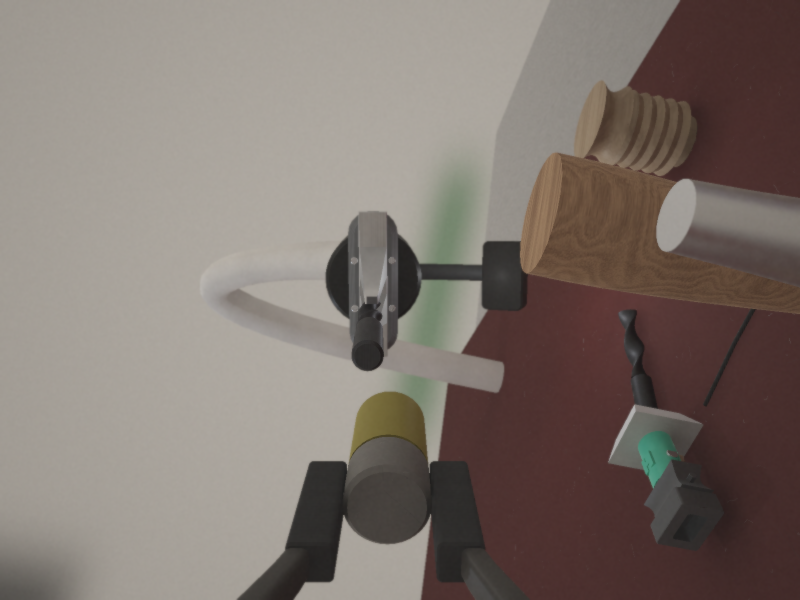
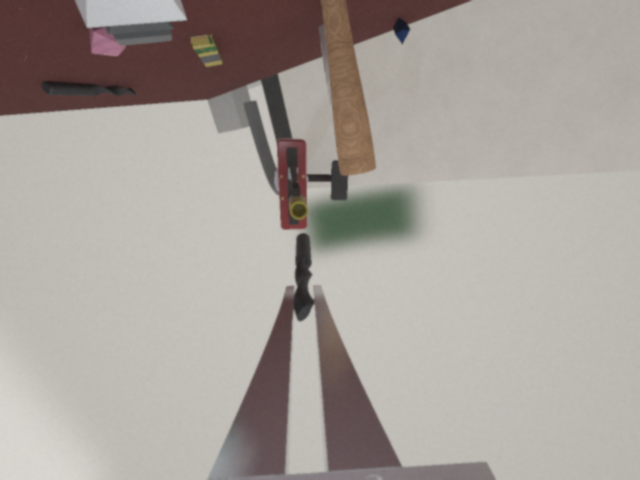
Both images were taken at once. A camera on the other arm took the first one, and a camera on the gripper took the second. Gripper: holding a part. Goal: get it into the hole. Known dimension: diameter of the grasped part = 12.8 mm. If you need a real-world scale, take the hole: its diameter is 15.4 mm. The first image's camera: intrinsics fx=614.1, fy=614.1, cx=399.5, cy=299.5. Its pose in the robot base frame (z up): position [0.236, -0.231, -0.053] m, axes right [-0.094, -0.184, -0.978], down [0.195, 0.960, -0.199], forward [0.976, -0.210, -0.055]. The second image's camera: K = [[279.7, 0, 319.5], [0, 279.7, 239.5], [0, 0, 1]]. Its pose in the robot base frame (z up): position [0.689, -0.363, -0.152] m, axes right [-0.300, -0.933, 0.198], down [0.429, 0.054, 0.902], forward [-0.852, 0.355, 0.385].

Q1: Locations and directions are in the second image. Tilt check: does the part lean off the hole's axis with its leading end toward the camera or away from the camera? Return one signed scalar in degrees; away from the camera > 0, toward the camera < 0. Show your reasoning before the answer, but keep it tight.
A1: Leading end at x=303, y=238
50 mm back along its center line: x=303, y=265
If it were straight, that would be at x=308, y=262
The difference has a component of 1.2 px away from the camera
At about 1.2 px/mm, that's 1.2 / 1.2 = 1.0 mm
Its tail end leans asin(1.0 / 50) = 1° that way, so its leading end points toward the camera
Final answer: -1

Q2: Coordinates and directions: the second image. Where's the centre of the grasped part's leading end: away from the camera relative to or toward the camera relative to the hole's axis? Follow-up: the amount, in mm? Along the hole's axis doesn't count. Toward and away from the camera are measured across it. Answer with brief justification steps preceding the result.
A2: The second image: leading end at x=303, y=238, hole at x=299, y=210
The first image: leading end at x=367, y=356, hole at x=390, y=423
Let g be the gap along the axis, d the offset away from the second image's camera, and s the offset to the right in the second image
s ≈ -2.6 mm
In the second image it looks 25.7 mm out along the axis: 0.27 g + 0.96 d + 0.02 s = 25.7
In the first image it looks 25.5 mm out along the axis: 0.43 g + 0.14 d + 0.89 s = 25.5
Solving: g = 61.6 mm, d = 9.5 mm
Final answer: away, 9.5 mm

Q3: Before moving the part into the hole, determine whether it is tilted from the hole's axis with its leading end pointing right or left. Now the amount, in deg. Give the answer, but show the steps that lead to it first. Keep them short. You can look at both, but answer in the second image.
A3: Leading end at x=303, y=238
50 mm back along its center line: x=303, y=265
If it were straight, that would be at x=308, y=262
The difference has a component of 5.2 px left
At about 1.34 px/mm, that's 5.2 / 1.34 = 3.9 mm
Its tail end leans asin(3.9 / 50) = 4° that way, so its leading end points right
Final answer: right, 4°

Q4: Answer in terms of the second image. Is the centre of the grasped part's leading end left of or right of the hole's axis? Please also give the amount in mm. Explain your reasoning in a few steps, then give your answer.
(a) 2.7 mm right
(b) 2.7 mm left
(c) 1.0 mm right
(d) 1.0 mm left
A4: Leading end at x=303, y=238, hole at x=299, y=210
Gap along the axis ≈ 62.1 mm
Pushed straight in, it lands at x=298, y=219
Its miss has a component of 2.4 px left
Scale that way ≈ 0.9 px/mm
Offset = 2.4 / 0.9 = 2.7 mm
Final answer: b

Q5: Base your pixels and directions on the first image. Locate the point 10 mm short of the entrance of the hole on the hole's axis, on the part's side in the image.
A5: x=390, y=409

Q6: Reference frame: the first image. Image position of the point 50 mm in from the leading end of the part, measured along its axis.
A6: x=369, y=328

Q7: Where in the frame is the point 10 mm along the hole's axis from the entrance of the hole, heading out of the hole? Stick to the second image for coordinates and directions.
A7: x=299, y=213

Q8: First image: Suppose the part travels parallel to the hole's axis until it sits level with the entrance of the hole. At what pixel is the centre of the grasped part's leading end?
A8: x=356, y=425
